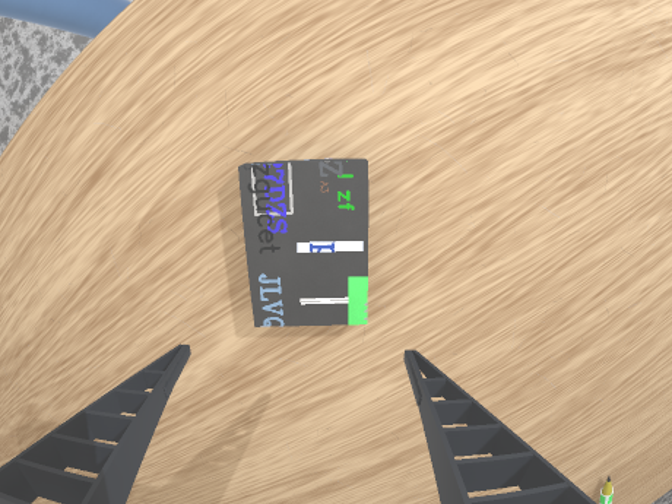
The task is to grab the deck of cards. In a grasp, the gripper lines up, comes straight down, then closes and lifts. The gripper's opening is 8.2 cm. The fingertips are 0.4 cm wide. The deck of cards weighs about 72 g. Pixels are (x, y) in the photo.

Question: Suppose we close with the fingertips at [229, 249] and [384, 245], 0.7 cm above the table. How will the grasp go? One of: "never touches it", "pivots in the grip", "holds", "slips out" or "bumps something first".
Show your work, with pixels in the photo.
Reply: Way in: clear.
The fingers overlap it by 1.0 cm from their tips.
Width at the pads: 6.0 cm
Once gripped, the pads press on it head-on.
Weight: about 72 g
Center of mass: [307, 244], 0.2 cm horizontally from the middle of where it's gripped
The pads can hold that.
Answer: holds
